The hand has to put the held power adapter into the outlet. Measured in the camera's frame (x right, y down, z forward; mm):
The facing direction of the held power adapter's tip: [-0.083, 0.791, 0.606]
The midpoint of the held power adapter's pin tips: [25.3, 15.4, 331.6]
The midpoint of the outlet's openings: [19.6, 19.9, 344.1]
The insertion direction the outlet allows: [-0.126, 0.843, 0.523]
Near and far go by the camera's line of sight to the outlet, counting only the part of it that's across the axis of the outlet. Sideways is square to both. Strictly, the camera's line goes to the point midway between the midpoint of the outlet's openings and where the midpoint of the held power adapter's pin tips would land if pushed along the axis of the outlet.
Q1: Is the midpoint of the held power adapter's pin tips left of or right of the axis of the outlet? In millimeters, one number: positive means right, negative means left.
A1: 6
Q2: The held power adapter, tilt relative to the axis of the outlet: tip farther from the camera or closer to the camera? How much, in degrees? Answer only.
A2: Farther, 6 degrees
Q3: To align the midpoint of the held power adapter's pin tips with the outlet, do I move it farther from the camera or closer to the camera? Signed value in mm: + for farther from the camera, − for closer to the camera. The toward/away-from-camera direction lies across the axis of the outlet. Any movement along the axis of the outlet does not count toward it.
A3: 7
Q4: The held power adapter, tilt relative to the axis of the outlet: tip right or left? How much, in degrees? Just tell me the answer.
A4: Right, 1 degree
